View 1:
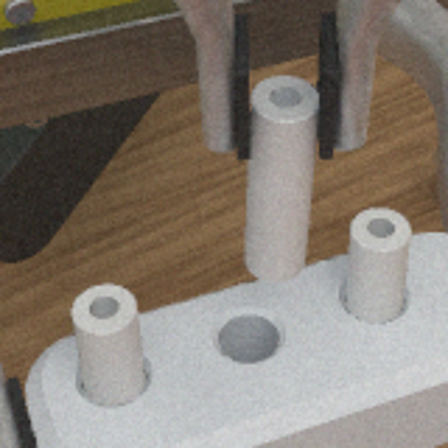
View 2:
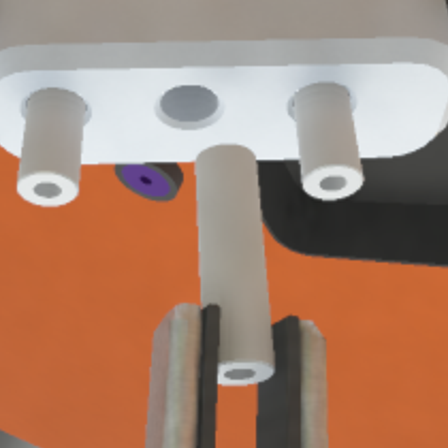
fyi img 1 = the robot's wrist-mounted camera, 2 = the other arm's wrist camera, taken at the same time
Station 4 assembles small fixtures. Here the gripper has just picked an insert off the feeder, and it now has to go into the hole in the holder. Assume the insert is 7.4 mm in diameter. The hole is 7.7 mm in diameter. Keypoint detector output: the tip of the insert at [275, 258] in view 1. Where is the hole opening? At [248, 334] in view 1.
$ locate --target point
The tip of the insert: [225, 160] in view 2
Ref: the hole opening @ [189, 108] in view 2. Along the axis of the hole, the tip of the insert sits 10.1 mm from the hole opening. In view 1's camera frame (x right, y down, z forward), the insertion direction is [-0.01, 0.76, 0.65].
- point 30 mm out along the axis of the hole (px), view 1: [245, 155]
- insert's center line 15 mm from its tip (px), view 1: [280, 172]
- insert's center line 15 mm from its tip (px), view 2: [233, 274]
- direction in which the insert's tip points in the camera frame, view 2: [-0.05, -0.81, 0.59]
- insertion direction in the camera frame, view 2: [-0.03, -0.77, 0.64]
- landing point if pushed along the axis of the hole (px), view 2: [222, 97]
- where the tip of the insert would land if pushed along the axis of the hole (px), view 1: [274, 313]

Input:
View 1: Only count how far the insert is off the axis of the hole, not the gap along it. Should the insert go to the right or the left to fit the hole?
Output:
It should go to the left.

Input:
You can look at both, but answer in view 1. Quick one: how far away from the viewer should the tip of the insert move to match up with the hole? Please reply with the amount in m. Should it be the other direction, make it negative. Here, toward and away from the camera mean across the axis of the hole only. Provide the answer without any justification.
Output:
-0.0034

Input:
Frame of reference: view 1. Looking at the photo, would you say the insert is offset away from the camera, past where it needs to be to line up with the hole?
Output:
Yes

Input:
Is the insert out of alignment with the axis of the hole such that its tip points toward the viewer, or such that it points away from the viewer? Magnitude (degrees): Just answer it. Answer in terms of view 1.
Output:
away, 3 degrees

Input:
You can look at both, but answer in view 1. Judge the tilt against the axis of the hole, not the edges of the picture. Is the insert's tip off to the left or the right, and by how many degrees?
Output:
The left, 2°

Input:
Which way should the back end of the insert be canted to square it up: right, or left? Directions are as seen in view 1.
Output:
It should be canted left.
